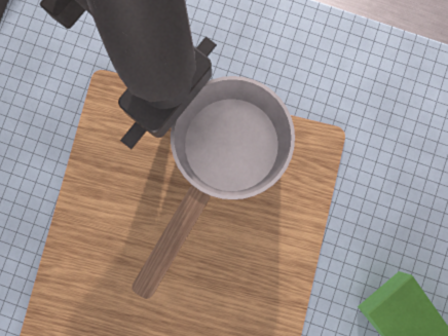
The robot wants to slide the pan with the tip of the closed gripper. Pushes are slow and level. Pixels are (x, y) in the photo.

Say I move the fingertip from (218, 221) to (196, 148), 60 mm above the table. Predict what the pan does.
It slides, and turns clockwise by about 35° (seen from above).
